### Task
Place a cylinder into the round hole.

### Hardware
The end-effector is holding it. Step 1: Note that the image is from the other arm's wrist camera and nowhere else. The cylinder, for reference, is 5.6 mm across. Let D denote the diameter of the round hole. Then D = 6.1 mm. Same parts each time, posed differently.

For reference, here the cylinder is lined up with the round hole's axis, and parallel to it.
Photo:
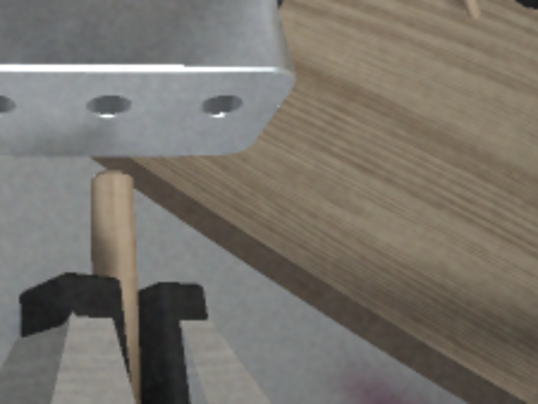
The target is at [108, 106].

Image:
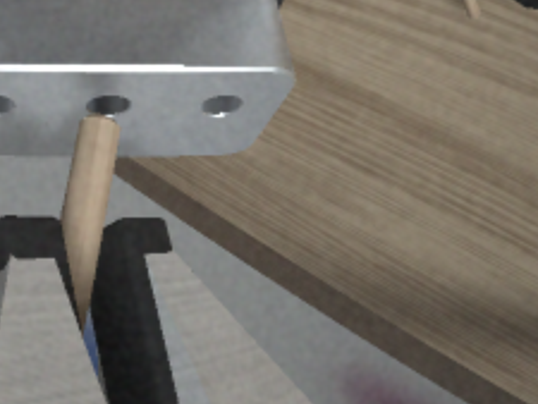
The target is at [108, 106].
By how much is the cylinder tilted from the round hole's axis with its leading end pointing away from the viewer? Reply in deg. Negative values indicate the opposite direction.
-3
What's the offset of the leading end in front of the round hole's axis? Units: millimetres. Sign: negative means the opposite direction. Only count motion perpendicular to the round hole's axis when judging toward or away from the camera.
1.7
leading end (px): [101, 119]

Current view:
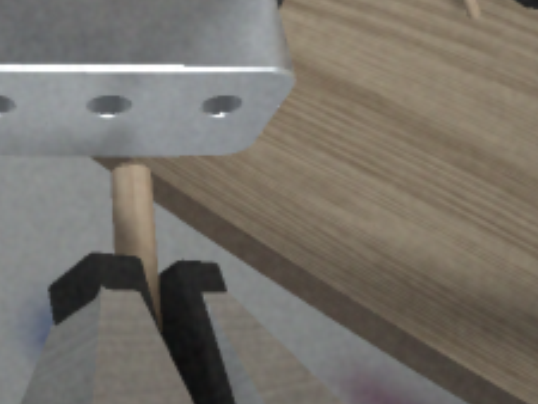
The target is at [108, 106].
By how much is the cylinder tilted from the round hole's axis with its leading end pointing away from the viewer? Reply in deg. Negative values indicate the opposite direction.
0
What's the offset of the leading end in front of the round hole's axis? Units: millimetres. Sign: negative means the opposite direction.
-3.8
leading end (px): [130, 166]

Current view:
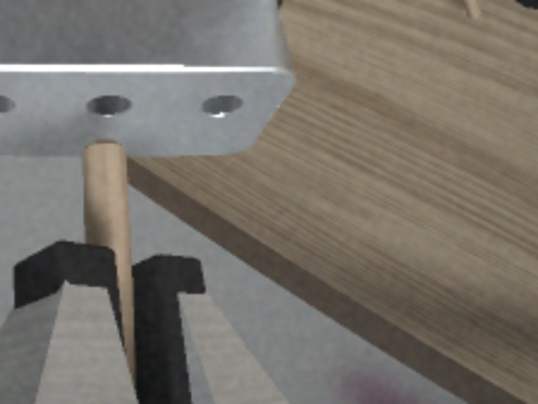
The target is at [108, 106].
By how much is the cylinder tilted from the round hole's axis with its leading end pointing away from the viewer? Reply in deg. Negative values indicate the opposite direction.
-3
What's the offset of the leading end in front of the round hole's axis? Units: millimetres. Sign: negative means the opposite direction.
2.8
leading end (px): [103, 144]

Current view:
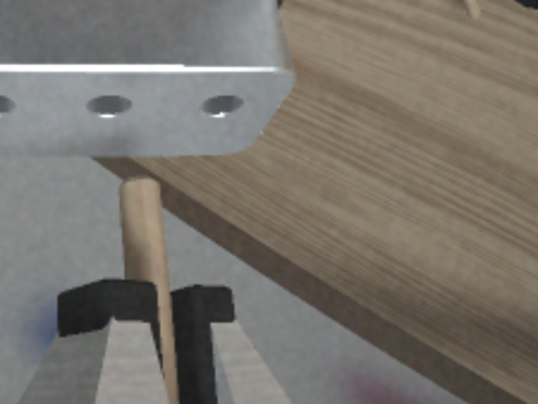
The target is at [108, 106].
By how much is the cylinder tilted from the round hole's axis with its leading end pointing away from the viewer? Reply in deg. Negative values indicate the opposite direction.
2
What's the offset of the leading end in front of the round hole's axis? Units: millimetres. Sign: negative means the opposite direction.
-3.2
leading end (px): [138, 180]

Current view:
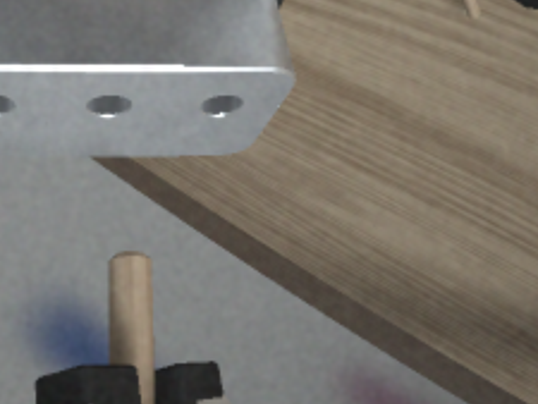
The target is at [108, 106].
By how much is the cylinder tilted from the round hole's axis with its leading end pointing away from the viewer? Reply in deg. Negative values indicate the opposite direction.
2
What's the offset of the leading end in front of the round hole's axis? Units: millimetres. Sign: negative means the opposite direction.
-3.0
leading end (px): [129, 254]

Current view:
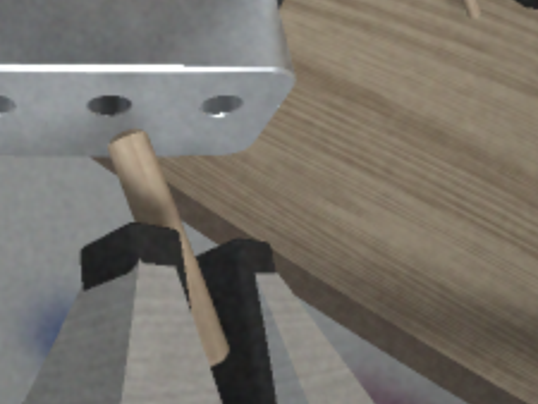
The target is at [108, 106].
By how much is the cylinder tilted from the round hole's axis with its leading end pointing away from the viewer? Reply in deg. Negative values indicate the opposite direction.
-12
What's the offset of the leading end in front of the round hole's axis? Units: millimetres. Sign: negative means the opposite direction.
2.5
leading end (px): [124, 134]

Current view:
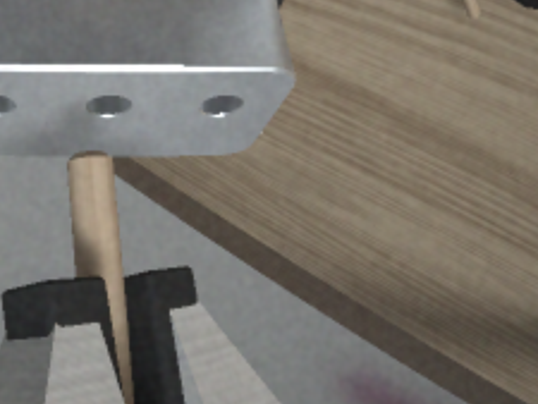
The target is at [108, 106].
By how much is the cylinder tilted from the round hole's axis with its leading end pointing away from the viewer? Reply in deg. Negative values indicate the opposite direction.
-11
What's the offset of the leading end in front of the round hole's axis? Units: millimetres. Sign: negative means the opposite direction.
6.0
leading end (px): [89, 154]
